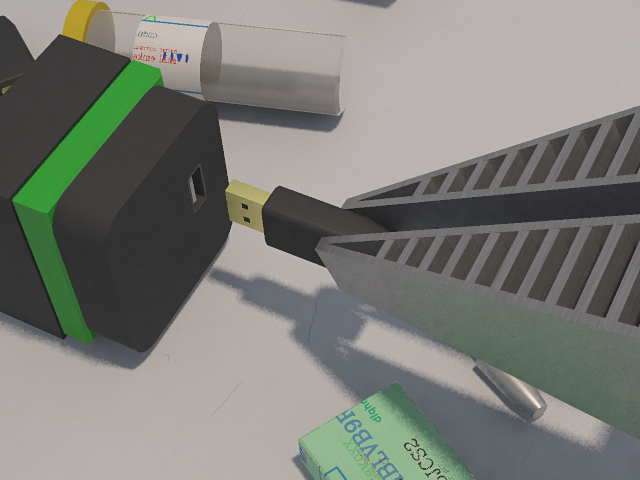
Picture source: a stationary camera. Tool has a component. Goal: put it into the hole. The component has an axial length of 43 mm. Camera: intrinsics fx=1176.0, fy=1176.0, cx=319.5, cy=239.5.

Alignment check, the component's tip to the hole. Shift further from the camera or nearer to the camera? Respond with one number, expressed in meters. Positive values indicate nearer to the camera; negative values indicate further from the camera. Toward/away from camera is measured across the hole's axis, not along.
-0.001

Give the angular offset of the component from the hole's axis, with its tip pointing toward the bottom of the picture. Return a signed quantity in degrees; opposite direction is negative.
0
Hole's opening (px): (197, 188)
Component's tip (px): (231, 199)
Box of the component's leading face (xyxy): [224, 178, 237, 220]
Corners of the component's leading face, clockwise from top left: (232, 178), (237, 208), (229, 220), (224, 190)
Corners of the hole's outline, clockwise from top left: (199, 165), (205, 197), (195, 211), (188, 179)
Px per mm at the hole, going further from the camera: 1.6
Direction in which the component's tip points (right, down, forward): [-0.89, -0.34, 0.32]
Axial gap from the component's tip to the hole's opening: 0.010 m
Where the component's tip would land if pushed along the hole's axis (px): (196, 186)
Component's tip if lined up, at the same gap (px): (231, 201)
